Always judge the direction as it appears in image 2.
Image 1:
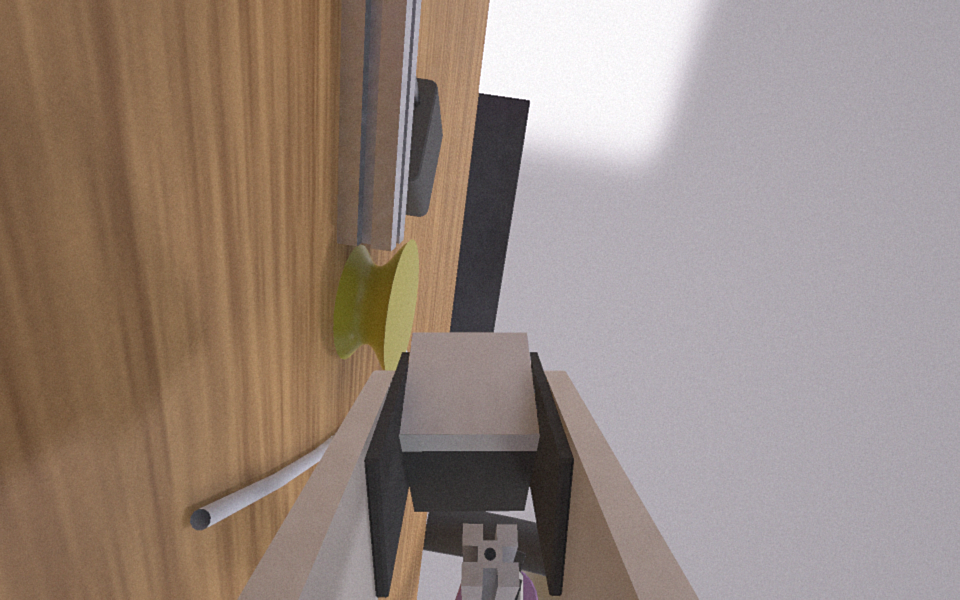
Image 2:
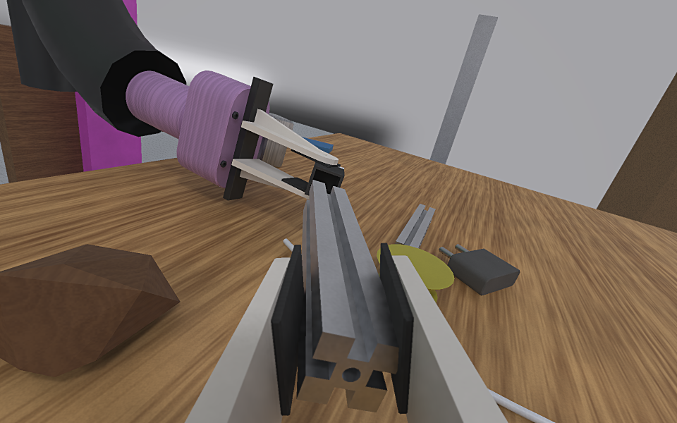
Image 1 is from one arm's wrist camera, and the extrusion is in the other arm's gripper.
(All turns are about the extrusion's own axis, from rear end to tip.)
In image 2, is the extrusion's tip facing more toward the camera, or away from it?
Away
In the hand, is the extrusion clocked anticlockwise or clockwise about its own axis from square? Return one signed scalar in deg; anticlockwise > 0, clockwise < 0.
-19.9
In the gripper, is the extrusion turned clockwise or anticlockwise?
Clockwise
